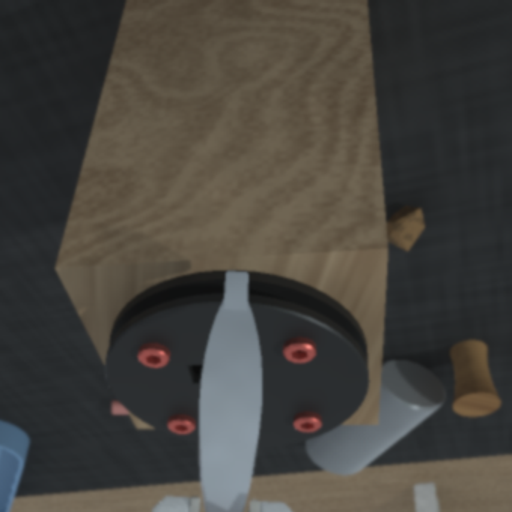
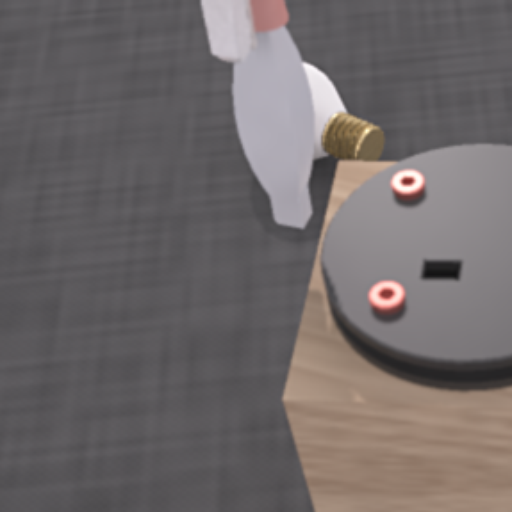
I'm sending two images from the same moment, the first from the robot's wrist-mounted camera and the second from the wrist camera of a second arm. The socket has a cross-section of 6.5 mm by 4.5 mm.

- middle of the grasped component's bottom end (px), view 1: [236, 280]
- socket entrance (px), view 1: [201, 374]
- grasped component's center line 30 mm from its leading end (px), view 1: [228, 441]
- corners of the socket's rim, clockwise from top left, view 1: [187, 366], [209, 365], [214, 383], [193, 383]
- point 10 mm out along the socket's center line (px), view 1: [196, 417]
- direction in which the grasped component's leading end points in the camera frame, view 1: [0.06, -0.86, 0.51]
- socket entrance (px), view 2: [441, 269]
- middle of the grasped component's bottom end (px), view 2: [294, 220]
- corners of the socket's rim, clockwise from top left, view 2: [424, 260], [461, 261], [458, 279], [421, 278]
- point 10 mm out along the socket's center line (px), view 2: [436, 228]
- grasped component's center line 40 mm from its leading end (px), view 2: [261, 34]
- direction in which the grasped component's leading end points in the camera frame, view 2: [-0.01, 0.62, 0.79]
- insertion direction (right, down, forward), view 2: [0.04, 0.61, 0.79]
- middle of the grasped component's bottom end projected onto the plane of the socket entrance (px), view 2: [294, 221]
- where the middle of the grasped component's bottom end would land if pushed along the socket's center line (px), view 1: [236, 279]

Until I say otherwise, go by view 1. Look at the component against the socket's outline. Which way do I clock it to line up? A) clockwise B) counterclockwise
B

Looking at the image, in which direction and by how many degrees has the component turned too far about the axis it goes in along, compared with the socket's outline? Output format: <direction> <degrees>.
clockwise 11

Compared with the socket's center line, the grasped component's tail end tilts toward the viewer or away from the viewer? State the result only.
away

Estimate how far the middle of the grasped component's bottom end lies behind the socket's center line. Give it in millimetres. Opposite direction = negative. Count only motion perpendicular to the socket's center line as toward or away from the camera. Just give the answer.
-29.8

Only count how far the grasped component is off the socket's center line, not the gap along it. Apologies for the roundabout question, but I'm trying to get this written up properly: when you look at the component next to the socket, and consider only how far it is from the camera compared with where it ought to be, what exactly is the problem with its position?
It's too close to the camera

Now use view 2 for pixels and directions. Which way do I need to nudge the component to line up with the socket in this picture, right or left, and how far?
Right, 24.0 mm

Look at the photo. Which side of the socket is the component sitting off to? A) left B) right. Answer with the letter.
A

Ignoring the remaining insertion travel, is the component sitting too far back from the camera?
Yes.
